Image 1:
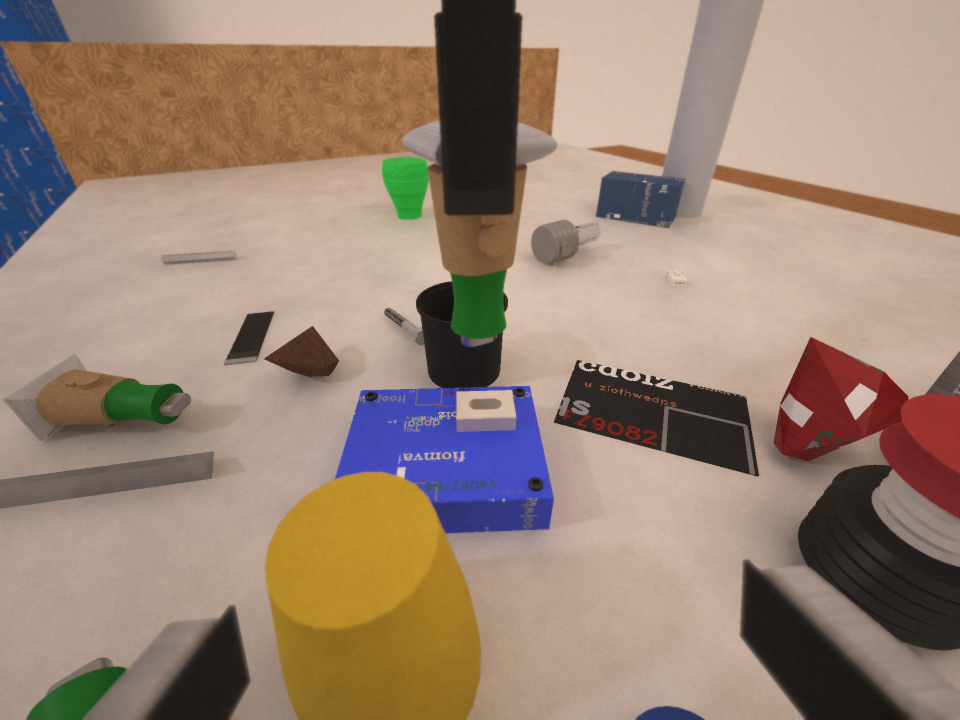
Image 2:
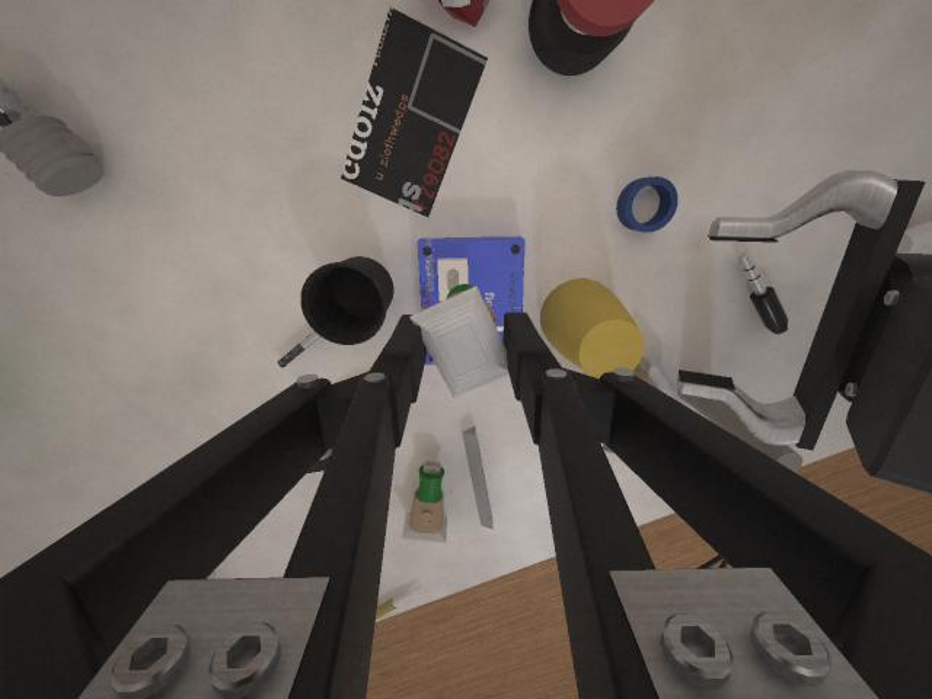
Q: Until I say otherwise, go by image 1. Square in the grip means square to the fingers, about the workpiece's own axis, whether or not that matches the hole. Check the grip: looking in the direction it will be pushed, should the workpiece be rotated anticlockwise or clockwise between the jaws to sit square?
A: It should be rotated clockwise between the jaws.
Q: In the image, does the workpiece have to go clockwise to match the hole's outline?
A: Yes.
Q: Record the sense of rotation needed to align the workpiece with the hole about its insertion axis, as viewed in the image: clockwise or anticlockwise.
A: clockwise
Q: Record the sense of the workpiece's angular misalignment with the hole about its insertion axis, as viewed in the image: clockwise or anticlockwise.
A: anticlockwise
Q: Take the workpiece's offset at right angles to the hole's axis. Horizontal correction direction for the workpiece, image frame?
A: right
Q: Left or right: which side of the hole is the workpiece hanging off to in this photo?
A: left
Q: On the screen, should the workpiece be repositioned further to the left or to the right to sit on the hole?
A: It should be repositioned further to the right.
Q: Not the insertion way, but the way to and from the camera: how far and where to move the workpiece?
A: 7 mm farther from the camera
